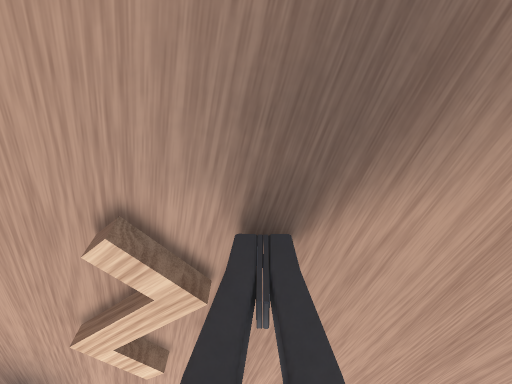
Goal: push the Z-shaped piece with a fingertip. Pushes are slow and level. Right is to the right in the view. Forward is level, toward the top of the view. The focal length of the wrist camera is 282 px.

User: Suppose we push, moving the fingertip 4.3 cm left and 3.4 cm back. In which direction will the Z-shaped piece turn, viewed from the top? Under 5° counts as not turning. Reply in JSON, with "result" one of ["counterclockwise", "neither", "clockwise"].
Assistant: {"result": "neither"}
